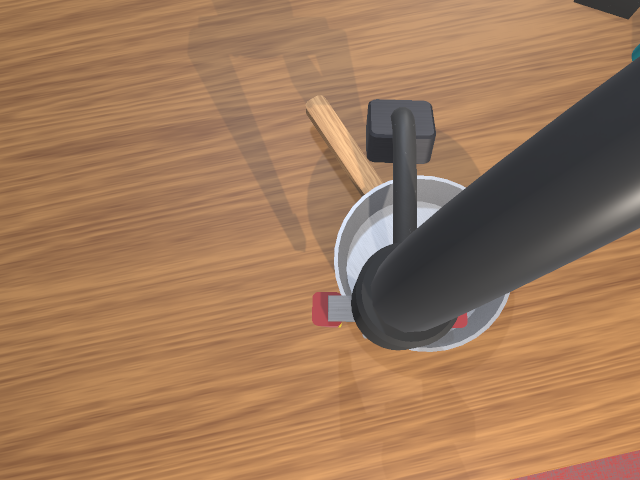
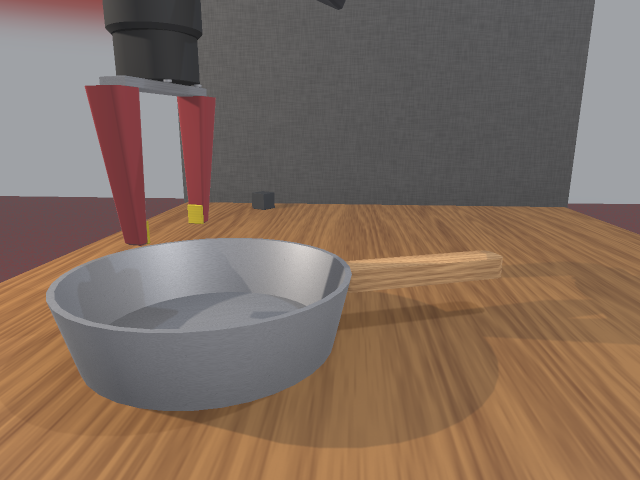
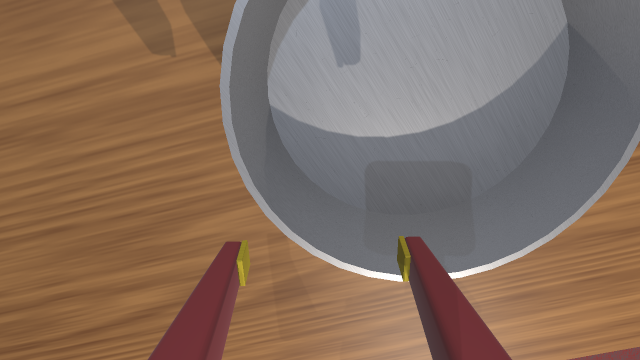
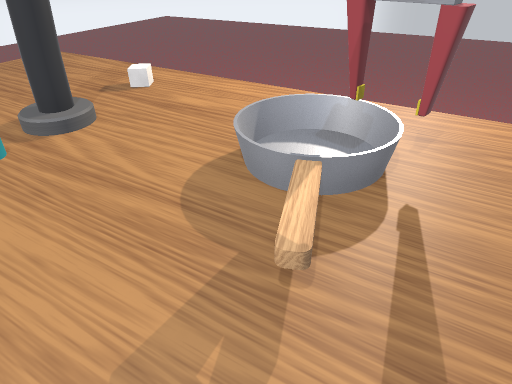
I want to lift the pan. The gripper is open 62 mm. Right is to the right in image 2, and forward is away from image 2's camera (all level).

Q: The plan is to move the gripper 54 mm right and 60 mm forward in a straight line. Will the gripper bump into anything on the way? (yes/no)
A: no
